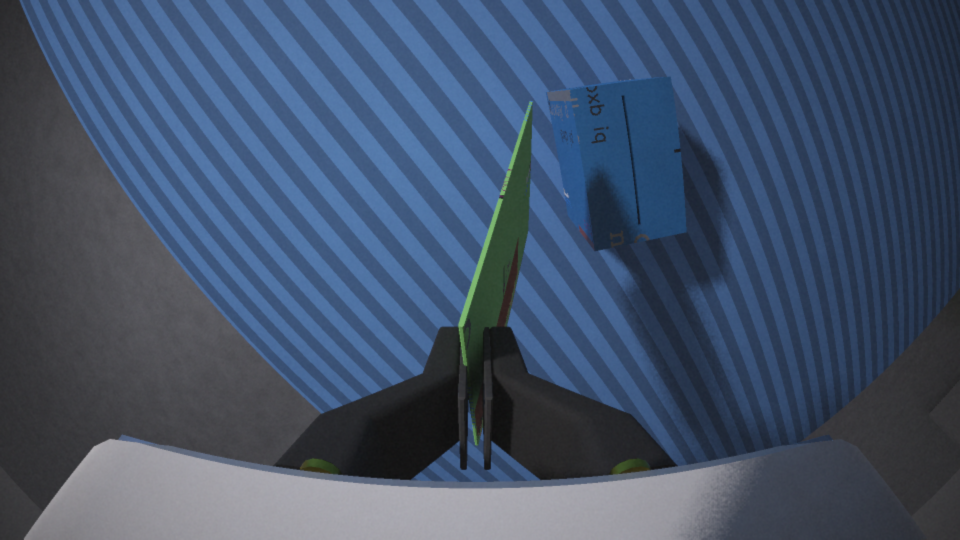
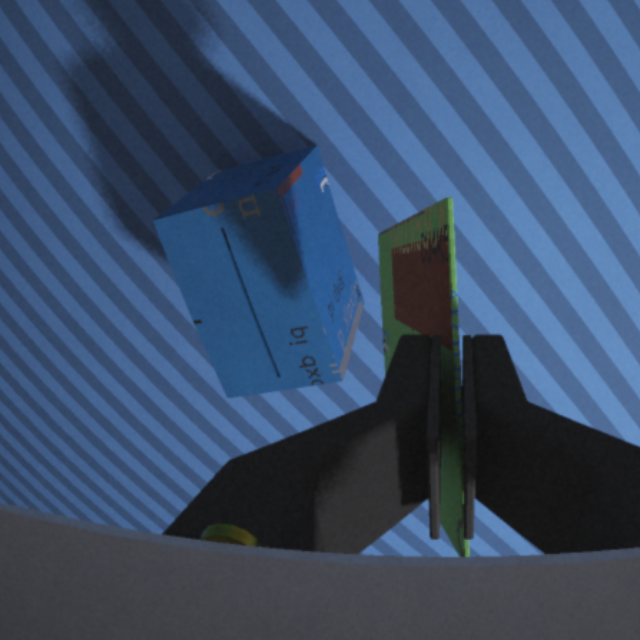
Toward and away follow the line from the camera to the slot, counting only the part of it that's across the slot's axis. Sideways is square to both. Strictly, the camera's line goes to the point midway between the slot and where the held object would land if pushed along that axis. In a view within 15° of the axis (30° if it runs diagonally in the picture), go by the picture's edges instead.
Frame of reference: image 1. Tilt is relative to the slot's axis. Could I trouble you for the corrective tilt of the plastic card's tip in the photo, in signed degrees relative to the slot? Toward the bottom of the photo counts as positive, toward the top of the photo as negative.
+27°
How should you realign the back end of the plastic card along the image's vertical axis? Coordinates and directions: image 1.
Tilt it up
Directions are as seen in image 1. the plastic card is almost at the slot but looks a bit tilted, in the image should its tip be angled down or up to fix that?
its tip should be angled down.
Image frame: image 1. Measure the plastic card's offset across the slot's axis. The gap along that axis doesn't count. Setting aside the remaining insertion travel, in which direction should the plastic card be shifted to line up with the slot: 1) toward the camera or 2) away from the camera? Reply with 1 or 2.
2
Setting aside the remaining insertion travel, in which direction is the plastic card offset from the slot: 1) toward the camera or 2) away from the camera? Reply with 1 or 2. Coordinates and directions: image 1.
1
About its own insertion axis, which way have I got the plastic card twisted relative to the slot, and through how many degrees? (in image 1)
Clockwise, through 13 degrees.
